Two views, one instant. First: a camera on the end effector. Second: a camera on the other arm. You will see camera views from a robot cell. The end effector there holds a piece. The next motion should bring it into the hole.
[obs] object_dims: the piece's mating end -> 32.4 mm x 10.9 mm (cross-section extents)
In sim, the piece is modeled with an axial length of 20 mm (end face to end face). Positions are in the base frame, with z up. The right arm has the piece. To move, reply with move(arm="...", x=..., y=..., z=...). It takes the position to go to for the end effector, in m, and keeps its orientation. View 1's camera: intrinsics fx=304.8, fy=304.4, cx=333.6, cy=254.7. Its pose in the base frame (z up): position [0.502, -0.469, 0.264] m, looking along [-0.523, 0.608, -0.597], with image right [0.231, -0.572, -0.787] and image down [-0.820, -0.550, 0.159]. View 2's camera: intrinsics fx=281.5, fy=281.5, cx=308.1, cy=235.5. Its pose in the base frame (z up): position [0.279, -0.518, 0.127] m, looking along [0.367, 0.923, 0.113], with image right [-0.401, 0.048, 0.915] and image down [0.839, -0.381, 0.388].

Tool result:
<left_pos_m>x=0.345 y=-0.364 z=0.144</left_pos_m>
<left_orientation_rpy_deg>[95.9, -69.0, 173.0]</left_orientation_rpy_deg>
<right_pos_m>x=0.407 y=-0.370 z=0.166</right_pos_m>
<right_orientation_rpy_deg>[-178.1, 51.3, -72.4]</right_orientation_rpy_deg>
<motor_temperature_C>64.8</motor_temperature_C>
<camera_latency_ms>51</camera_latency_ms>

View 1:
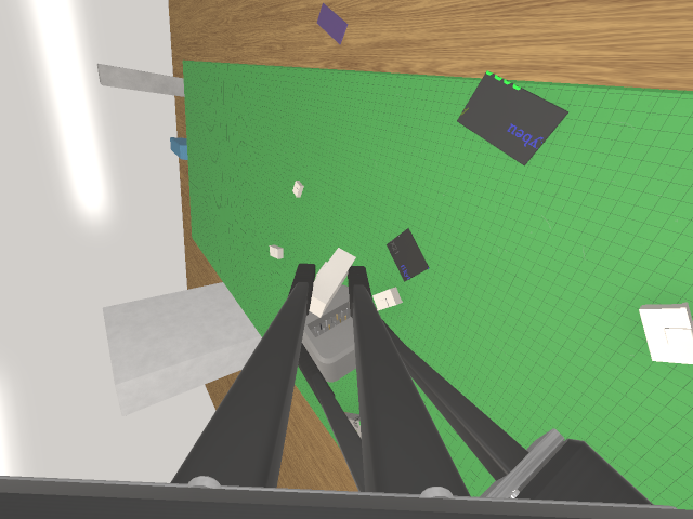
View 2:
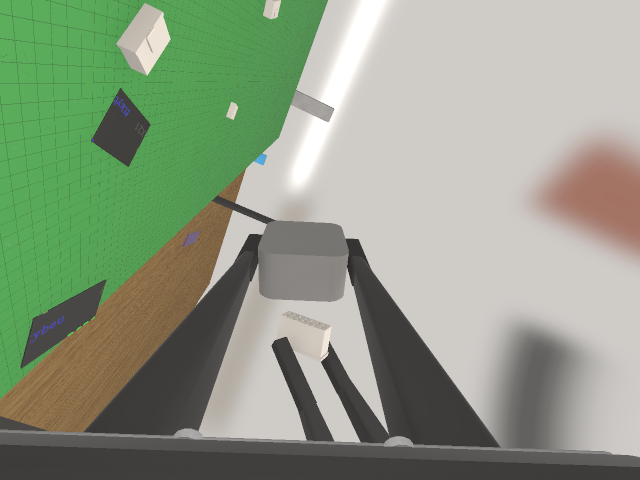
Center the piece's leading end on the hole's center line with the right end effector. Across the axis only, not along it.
move(arm="right", x=0.408, y=-0.370, z=0.164)
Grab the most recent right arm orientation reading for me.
[-178.1, 51.3, -72.4]
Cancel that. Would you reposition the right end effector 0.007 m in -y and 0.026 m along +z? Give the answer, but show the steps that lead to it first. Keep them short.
Now at x=0.407 y=-0.370 z=0.166
Move by x=0.000 y=-0.007 z=0.026
x: 0.407 + 0.000 = 0.407
y: -0.370 - 0.007 = -0.377
z: 0.166 + 0.026 = 0.192
So: move(arm="right", x=0.407, y=-0.377, z=0.192)
